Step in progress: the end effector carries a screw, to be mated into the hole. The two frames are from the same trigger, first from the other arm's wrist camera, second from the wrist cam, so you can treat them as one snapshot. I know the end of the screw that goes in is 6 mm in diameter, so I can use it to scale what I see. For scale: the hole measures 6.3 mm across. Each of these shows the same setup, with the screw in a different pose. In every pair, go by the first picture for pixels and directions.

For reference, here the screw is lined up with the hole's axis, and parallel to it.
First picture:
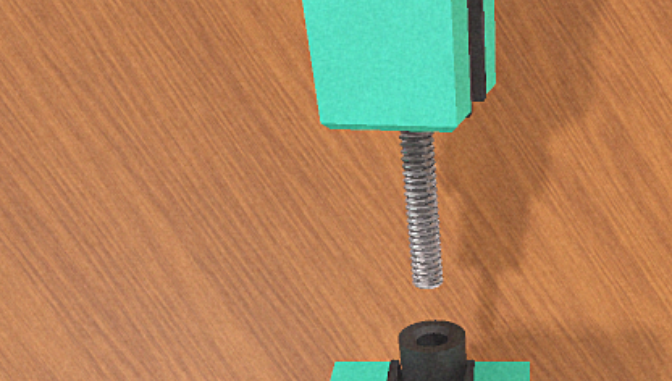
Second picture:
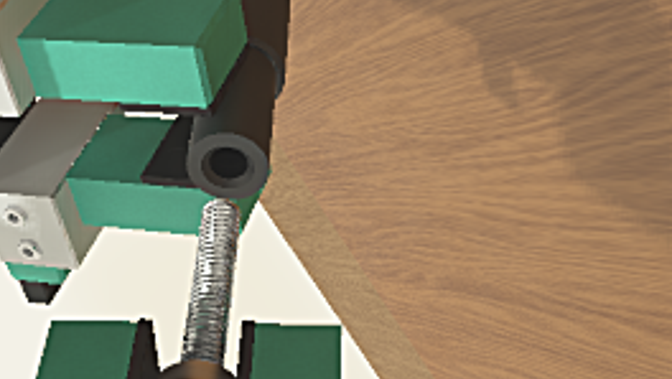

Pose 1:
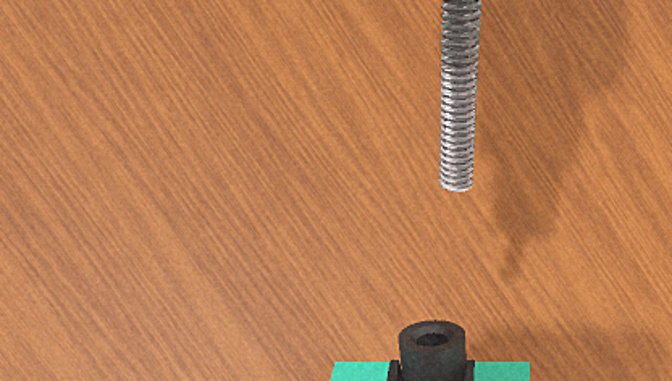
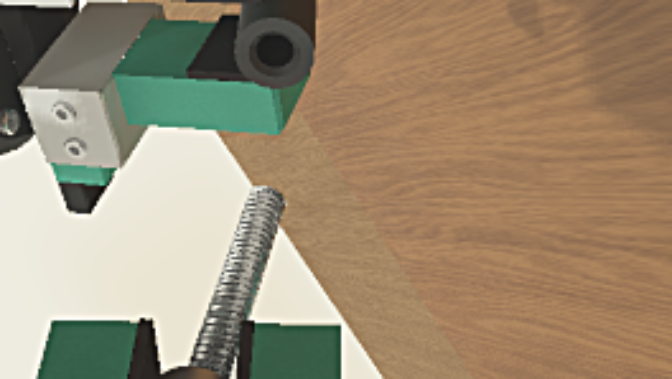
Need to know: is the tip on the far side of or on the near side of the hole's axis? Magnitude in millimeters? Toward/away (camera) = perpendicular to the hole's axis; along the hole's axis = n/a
near side, 1.2 mm
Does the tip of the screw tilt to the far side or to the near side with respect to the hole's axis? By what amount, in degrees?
far side, 12°

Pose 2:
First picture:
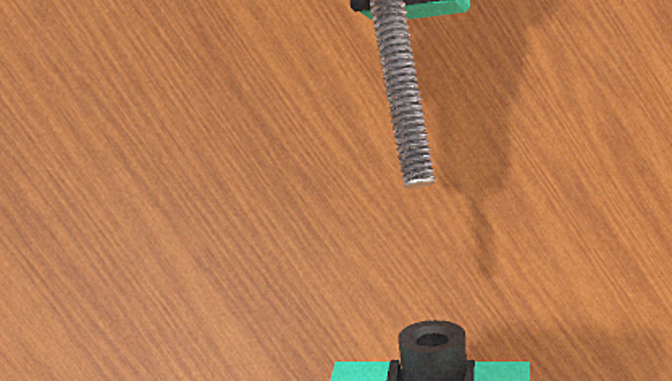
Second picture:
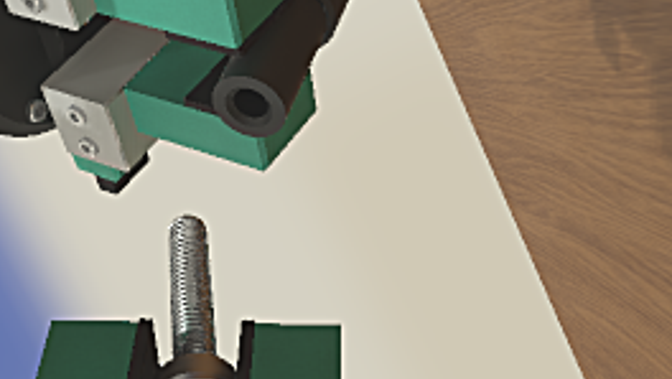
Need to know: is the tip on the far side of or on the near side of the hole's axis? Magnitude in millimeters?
0.0 mm
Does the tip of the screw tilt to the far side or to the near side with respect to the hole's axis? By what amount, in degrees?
near side, 26°

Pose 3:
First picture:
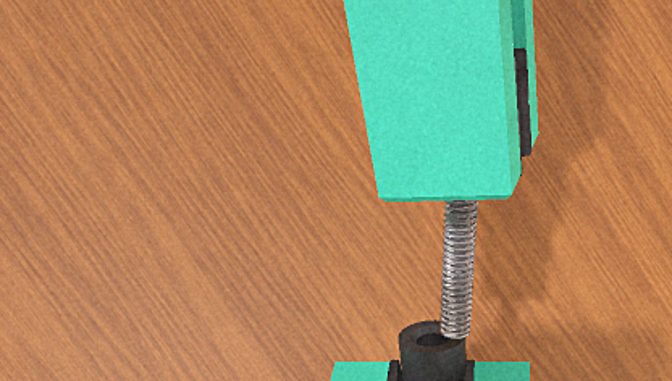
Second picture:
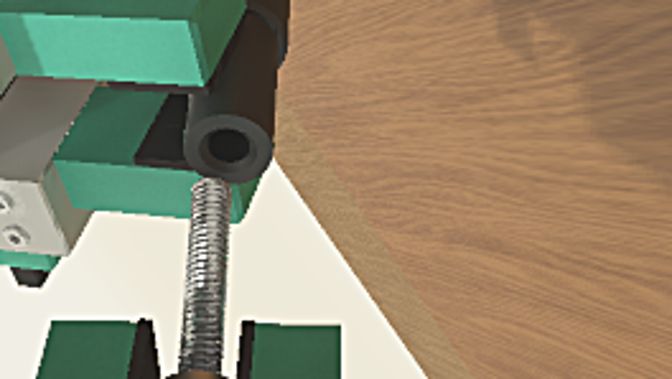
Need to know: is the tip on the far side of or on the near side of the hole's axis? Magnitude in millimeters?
near side, 3.8 mm
